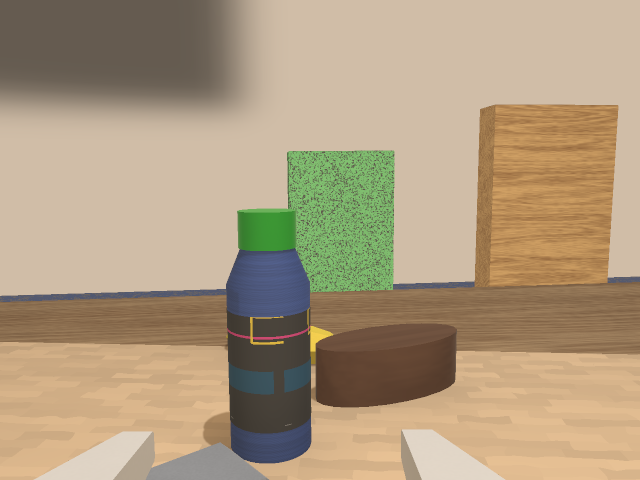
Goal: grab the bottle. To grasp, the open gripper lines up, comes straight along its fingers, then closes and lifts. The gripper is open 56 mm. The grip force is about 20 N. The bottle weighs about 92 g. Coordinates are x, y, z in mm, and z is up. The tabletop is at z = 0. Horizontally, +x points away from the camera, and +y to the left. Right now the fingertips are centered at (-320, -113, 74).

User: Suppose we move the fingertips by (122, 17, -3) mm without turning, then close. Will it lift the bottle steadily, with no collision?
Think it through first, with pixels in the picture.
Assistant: Open fingertips: (199, 315) and (322, 314)
Their height above the table: 71 mm
Way in: clear.
The fingers overlap it by 3 mm from their tips.
They only catch its edge, so the first finger pushes it aside.
Answer: No
